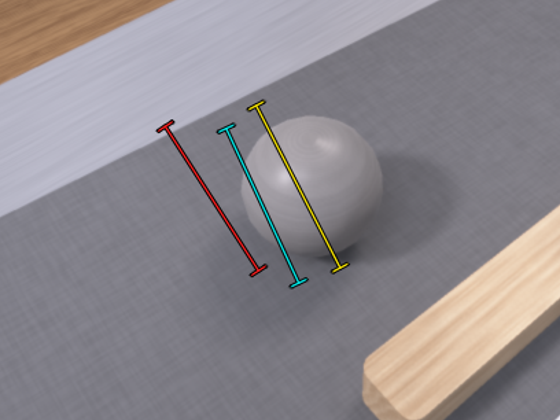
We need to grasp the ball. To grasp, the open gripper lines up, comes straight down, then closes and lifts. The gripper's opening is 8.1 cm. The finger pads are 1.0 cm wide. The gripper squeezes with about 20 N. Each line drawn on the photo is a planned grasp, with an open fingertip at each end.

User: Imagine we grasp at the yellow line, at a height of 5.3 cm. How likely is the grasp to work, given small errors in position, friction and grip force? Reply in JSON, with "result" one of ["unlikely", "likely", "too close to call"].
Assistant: {"result": "unlikely"}
